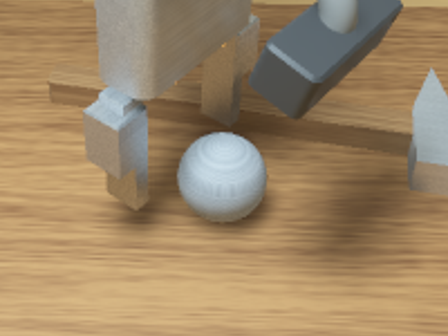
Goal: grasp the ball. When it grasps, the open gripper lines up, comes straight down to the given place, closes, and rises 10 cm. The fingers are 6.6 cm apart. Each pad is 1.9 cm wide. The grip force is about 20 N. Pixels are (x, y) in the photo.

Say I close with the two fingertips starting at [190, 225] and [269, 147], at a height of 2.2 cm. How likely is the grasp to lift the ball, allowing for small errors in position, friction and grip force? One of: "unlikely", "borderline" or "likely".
likely
